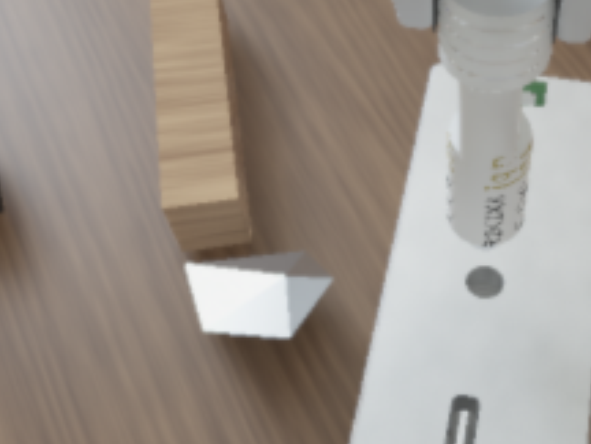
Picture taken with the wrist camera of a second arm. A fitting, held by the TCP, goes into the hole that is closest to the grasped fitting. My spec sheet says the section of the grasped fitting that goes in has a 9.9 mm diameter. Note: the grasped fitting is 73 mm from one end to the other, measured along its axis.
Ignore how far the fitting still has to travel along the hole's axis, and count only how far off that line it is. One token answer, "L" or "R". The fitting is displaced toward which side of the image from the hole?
L
